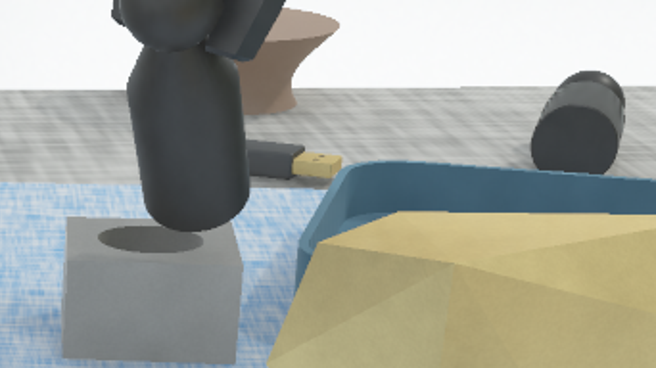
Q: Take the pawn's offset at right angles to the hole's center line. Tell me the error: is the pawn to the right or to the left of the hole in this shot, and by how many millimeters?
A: To the right, 10.0 millimeters
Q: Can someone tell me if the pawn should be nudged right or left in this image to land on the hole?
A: It should be nudged left.
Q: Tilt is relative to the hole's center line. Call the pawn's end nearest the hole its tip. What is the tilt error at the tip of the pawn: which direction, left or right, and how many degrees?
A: Right, 8°
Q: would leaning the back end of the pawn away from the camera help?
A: yes
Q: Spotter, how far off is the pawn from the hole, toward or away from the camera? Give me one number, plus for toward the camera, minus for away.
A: +5.0 mm
